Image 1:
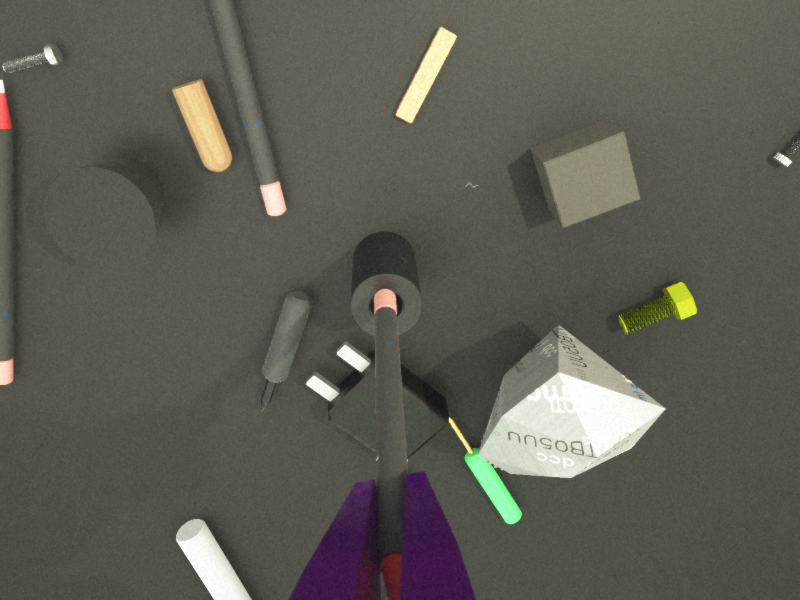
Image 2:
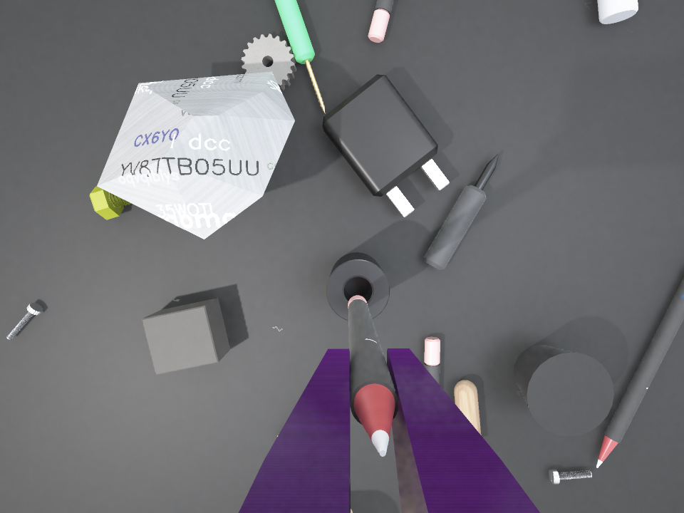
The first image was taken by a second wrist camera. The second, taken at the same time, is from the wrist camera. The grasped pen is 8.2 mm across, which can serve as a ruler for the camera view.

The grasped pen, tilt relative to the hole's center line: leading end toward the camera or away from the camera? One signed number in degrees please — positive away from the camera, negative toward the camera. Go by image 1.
-3

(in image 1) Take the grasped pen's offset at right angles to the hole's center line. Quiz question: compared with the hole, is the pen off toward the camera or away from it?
Toward it

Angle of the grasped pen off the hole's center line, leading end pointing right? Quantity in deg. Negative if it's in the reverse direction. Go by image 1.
0

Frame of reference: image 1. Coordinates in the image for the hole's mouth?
(386, 307)

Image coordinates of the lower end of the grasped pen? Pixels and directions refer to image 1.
(384, 297)

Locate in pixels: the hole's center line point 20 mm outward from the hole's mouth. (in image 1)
(387, 332)

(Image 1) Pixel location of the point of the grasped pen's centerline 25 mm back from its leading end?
(386, 332)

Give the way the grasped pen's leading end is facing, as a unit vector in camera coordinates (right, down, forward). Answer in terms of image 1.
[-0.04, -0.49, 0.87]

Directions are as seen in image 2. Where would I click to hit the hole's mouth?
(358, 291)

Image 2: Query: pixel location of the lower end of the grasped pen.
(357, 304)

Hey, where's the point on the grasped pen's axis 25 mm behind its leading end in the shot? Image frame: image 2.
(359, 313)

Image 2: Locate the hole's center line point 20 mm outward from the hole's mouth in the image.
(358, 299)

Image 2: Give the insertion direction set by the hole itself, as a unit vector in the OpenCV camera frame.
[0.02, -0.08, 1.00]

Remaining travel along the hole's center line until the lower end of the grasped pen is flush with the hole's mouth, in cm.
0.21 cm

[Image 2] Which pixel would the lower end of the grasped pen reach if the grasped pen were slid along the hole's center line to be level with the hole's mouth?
(357, 303)

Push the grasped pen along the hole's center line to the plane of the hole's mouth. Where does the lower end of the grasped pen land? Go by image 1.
(384, 294)
